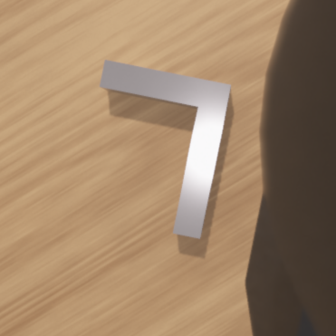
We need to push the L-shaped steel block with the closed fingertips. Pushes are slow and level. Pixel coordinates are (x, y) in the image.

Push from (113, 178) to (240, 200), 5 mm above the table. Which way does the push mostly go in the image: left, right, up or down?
right

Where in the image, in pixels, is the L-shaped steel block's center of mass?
(183, 130)

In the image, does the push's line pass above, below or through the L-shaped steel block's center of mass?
Below it

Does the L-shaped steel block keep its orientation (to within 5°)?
No.
